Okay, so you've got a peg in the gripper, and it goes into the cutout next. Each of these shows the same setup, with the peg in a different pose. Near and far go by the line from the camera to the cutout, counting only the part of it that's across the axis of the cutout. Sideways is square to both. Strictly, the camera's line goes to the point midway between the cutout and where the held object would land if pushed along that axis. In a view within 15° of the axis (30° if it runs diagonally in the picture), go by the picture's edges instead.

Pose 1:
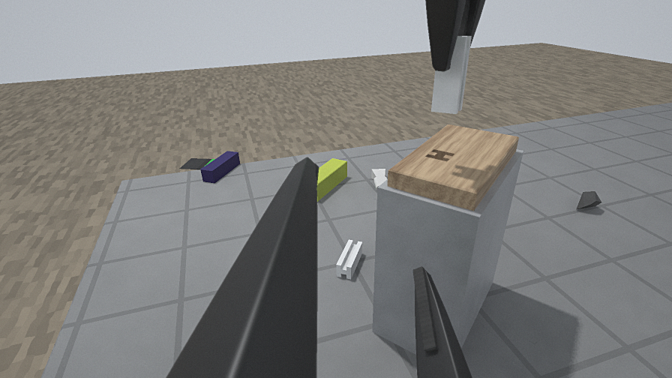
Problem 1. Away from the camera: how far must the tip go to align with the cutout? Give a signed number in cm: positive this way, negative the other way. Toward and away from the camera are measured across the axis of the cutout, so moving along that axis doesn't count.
0.98
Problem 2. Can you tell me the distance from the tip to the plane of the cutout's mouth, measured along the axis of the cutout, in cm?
2.49

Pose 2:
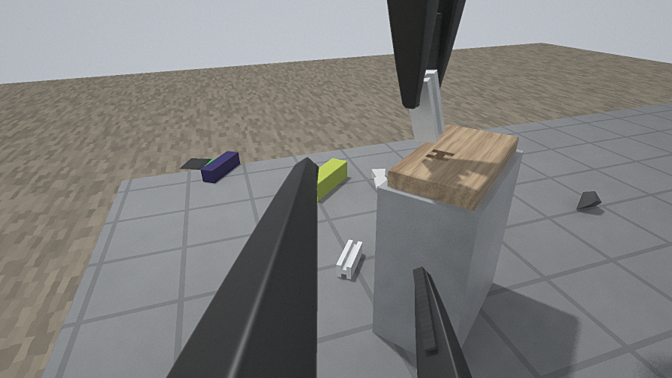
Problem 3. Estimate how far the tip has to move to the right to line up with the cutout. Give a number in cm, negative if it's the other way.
0.56
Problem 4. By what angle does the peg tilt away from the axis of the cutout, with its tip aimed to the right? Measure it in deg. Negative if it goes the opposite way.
12
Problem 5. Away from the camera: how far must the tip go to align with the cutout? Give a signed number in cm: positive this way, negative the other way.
0.38
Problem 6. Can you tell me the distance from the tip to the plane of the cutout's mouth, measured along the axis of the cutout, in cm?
1.07

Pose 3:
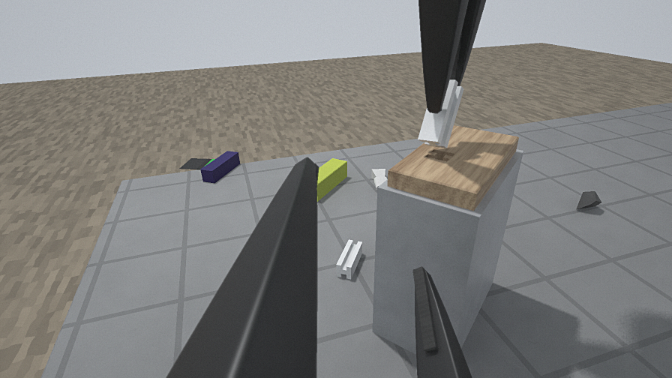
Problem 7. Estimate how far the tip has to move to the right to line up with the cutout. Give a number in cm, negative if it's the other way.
0.42
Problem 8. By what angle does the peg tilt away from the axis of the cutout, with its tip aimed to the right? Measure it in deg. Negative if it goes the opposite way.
-9
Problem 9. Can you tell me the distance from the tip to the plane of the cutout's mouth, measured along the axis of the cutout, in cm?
0.59

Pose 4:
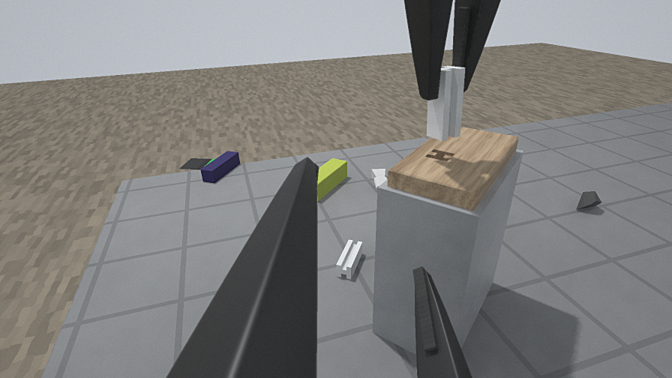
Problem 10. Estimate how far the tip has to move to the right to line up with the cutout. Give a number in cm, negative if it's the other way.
-0.02
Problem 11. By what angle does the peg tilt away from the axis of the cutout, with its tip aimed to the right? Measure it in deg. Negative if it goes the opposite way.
4
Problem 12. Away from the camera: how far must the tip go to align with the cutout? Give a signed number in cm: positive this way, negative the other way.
0.52
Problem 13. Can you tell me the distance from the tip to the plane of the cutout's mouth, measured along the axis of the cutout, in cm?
1.17

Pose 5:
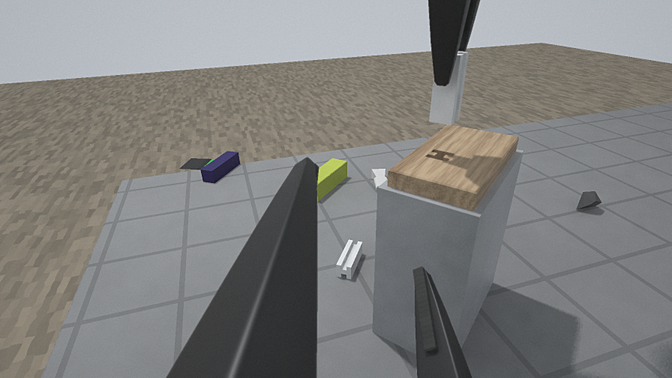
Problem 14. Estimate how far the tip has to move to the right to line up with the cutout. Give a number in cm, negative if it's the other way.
0.01
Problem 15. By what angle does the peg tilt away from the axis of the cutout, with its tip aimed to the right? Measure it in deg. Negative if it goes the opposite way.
0
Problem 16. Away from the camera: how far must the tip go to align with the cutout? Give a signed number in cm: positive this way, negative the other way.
-0.01
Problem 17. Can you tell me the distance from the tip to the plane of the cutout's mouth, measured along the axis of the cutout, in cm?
1.73

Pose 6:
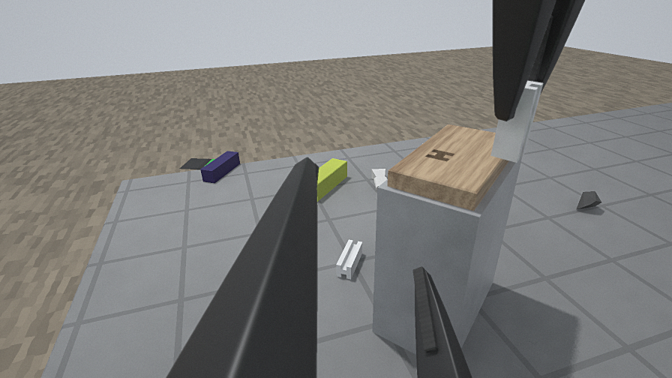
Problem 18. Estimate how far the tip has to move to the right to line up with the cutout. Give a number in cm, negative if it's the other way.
-2.82
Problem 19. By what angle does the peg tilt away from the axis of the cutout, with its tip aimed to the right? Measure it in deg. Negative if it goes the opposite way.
-1
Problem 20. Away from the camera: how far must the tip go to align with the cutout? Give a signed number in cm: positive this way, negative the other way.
1.24
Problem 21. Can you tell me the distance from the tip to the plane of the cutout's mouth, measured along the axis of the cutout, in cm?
0.92
